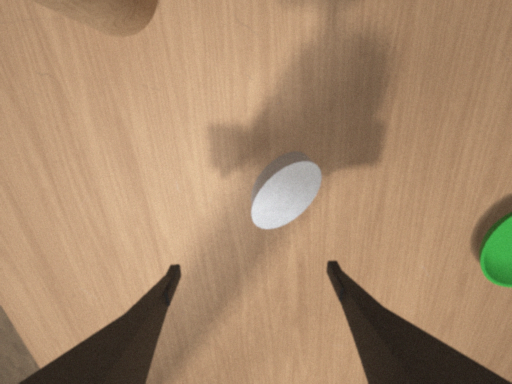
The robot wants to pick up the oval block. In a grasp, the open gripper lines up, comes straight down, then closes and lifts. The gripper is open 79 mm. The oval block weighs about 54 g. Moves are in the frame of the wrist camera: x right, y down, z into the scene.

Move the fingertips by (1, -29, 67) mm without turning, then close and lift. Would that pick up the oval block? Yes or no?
No

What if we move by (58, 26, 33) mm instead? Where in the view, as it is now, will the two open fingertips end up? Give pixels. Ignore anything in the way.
(281, 292) and (395, 289)

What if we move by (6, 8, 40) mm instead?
(207, 262) and (317, 260)
